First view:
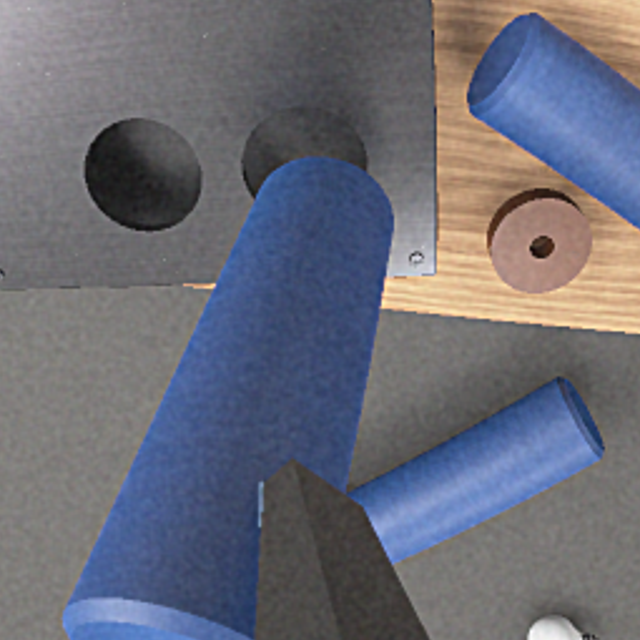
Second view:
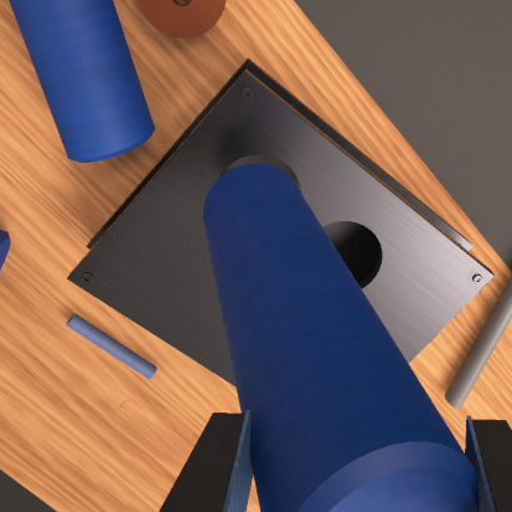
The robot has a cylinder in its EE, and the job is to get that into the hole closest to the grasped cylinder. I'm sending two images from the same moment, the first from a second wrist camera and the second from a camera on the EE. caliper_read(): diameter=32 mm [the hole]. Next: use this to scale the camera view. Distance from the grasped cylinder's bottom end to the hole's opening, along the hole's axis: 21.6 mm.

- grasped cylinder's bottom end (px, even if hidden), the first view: (325, 214)
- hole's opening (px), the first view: (304, 166)
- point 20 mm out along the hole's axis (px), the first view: (300, 198)
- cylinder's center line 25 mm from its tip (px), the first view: (304, 280)
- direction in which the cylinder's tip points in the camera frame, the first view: [0.25, -0.55, 0.80]
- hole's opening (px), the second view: (258, 195)
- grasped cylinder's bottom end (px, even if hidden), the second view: (251, 206)
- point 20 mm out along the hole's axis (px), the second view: (257, 221)
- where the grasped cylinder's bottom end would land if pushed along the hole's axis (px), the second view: (252, 179)
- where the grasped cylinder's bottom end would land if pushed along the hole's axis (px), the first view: (327, 178)
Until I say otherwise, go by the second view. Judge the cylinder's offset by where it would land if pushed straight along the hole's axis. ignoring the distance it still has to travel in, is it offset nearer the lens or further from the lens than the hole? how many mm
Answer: nearer the lens, 6.2 mm
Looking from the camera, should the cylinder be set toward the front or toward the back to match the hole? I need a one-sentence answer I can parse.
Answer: It should be set toward the back.
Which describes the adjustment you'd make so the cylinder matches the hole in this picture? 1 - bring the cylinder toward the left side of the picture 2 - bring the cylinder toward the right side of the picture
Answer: 2
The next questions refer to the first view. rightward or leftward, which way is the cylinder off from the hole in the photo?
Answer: rightward
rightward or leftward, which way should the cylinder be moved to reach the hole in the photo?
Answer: leftward
